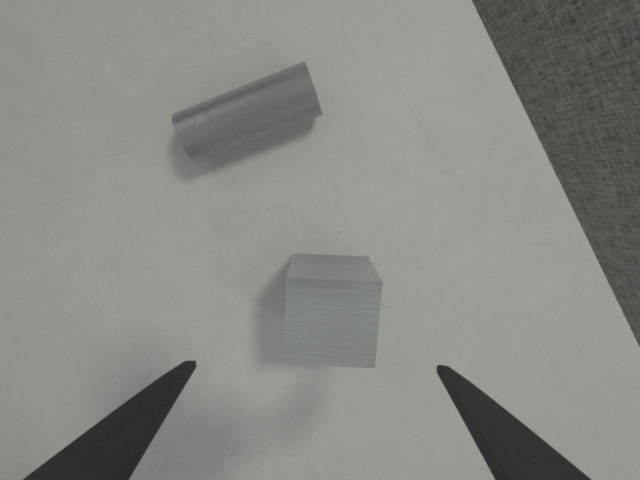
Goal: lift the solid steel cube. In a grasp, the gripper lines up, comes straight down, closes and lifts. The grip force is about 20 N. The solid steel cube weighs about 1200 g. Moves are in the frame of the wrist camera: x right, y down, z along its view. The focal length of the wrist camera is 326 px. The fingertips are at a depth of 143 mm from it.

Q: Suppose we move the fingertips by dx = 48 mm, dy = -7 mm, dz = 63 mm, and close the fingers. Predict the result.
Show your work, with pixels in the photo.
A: Open fingertips: (310, 314) and (477, 318)
Their height above the table: 36 mm
Way in: a finger hits the solid steel cube at (304, 329).
Answer: A finger hits the solid steel cube on the way in.

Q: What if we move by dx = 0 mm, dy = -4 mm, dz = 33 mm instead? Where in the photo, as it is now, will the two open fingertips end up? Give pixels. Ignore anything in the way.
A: (219, 333) and (414, 337)

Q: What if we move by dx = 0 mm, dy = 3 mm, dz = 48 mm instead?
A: (227, 337) and (407, 341)
